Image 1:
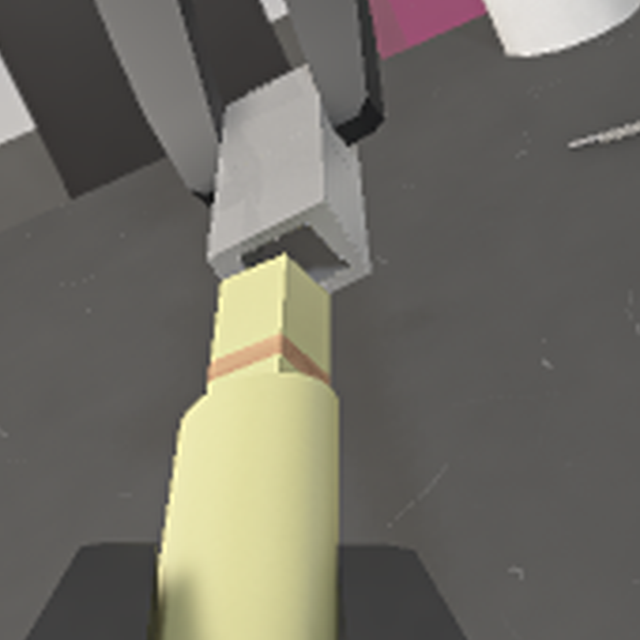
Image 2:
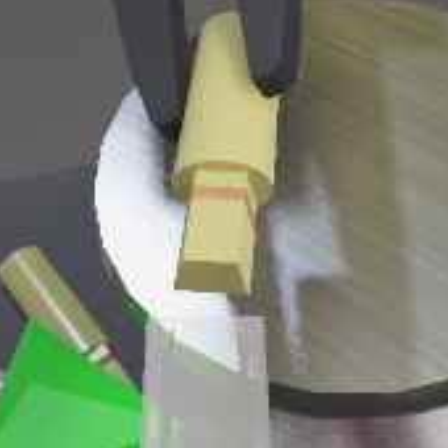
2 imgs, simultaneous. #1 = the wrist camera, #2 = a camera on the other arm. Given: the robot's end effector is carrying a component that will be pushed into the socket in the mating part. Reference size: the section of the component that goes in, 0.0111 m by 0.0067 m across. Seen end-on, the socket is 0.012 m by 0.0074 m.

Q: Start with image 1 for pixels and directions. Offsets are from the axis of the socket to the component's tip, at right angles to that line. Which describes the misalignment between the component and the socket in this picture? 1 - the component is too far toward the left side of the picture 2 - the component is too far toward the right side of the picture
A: 1

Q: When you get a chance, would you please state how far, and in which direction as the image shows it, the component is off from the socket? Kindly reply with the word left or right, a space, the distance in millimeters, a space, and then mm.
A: left 2 mm

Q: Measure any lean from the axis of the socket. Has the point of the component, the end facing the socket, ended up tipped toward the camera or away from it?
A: Toward the camera

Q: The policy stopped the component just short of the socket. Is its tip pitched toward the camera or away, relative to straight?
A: Its tip is pitched toward the camera.

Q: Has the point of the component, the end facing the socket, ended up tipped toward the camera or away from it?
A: Toward the camera

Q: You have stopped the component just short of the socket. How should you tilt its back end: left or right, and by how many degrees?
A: Right, 2°

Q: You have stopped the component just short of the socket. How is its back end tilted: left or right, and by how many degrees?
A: Left, 2°

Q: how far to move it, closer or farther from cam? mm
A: farther, 2 mm

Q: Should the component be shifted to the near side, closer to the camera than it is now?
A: No
